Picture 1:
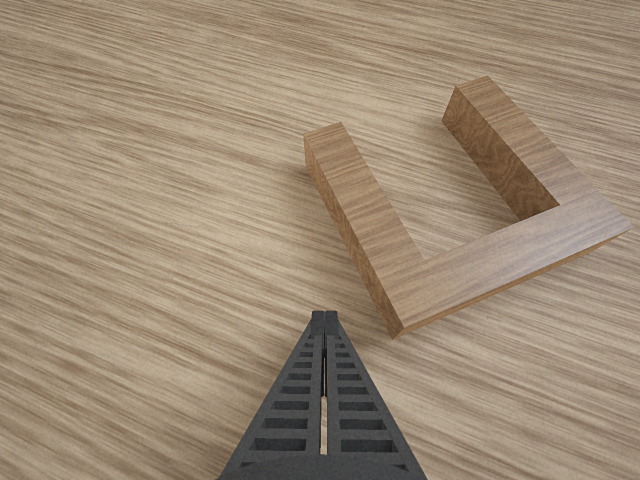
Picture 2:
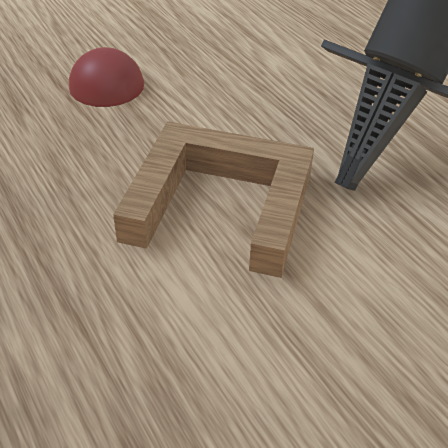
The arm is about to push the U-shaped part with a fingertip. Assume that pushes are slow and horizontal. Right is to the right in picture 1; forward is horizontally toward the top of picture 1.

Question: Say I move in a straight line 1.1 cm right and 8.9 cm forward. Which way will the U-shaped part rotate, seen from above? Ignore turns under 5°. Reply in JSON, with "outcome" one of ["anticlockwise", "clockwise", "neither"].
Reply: {"outcome": "clockwise"}

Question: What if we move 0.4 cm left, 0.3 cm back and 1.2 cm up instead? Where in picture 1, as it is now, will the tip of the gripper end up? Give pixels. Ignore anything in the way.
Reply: [316, 331]

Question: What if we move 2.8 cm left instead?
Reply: [264, 331]
